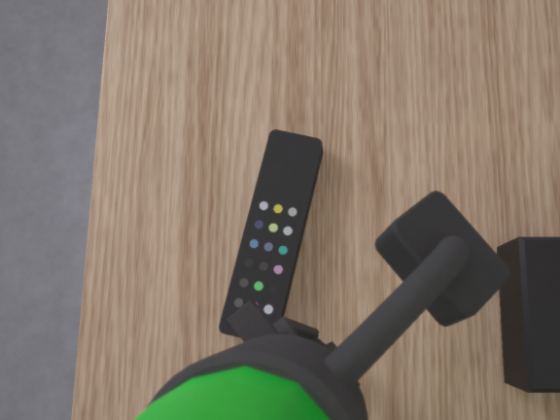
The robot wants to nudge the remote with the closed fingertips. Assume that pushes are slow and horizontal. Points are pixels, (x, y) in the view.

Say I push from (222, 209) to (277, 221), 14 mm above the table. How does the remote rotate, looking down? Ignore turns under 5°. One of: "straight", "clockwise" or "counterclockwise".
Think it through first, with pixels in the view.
In the view, it goes mostly right.
The center of mass is at (273, 234).
The push's line passes above the center of mass.
Pushing right, above the center of mass, turns it clockwise.
Answer: clockwise
